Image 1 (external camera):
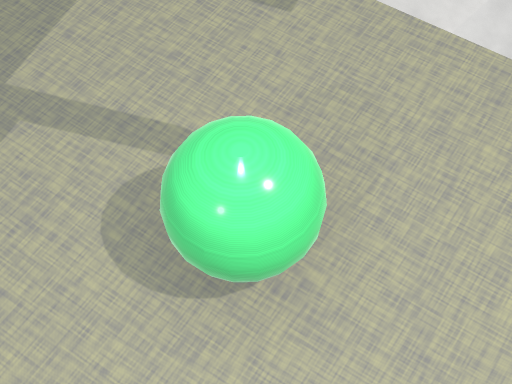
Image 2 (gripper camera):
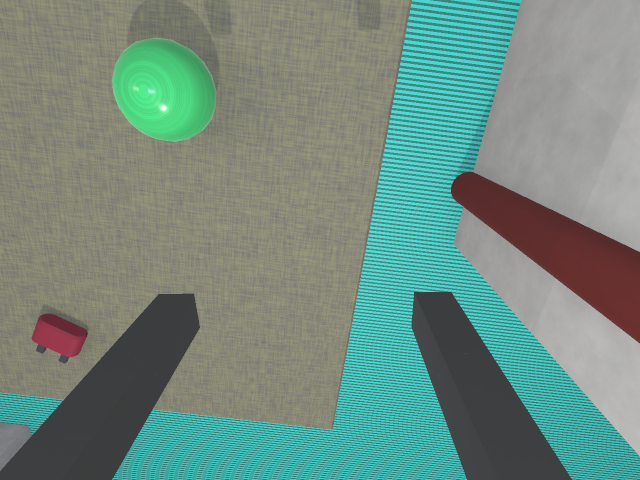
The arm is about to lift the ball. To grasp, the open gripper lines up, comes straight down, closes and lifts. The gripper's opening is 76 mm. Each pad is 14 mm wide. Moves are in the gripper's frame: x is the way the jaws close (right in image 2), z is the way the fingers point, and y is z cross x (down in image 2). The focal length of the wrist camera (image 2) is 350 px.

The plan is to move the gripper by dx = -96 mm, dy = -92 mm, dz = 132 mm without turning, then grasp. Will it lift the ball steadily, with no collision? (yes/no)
yes

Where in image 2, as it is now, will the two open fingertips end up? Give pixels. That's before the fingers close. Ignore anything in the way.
[97, 67] and [219, 64]

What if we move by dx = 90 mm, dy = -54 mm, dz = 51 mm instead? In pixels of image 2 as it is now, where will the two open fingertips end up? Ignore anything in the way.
[429, 135] and [612, 131]

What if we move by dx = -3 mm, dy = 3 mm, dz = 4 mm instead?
[195, 312] and [401, 311]

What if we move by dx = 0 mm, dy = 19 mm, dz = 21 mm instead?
[221, 320] and [398, 320]

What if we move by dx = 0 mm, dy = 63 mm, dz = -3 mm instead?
[217, 445] and [402, 446]

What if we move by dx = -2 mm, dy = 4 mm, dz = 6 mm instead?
[199, 311] and [402, 310]

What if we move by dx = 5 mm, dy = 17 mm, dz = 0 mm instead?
[217, 348] and [423, 348]

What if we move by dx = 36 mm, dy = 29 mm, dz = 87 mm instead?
[311, 273] and [436, 272]
